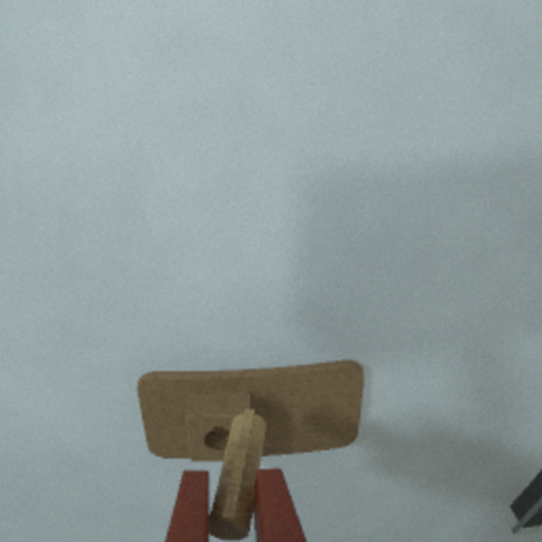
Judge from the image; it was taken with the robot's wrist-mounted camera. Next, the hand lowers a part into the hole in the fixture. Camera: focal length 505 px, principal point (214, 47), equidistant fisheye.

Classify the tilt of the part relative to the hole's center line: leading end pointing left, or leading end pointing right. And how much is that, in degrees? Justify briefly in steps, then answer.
Leading end at (249, 424)
30 mm back along its center line: (232, 510)
If it were straight, that would be at (254, 510)
The difference has a component of 21.8 px left
At about 4.71 px/mm, that's 21.8 / 4.71 = 4.6 mm
Its rear end leans asin(4.6 / 30) = 9° that way, so its leading end points right
So: 9° right

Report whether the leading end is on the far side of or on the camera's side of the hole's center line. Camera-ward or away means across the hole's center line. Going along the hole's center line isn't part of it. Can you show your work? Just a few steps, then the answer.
Leading end at (249, 424), hole at (220, 440)
Gap along the axis ≈ 7.7 mm
Pushed straight in, it lands at (248, 406)
Its miss has a component of 33.3 px towards the camera
Scale that way ≈ 2.36 px/mm
Offset = 33.3 / 2.36 = 14.1 mm
So: Camera's side
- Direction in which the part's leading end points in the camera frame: [0.17, -0.04, 0.98]
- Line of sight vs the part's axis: 45°
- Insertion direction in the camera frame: [0.02, -0.03, 1.00]
